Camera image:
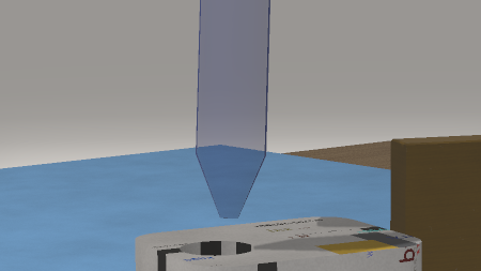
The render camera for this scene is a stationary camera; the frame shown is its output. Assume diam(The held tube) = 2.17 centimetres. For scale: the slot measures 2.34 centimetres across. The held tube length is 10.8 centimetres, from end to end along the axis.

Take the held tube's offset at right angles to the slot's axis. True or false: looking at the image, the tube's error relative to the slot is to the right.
True

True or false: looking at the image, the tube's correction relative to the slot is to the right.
False

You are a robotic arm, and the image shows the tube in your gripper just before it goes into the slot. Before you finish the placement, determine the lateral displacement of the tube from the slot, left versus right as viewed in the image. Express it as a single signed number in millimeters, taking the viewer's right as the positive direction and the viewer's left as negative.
+3.8 mm

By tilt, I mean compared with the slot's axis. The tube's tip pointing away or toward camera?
toward

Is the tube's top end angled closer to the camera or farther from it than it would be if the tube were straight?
It's angled farther from the camera.

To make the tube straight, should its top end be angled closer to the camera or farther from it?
It should be angled closer to the camera.

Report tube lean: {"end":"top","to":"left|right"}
{"end":"top","to":"right"}
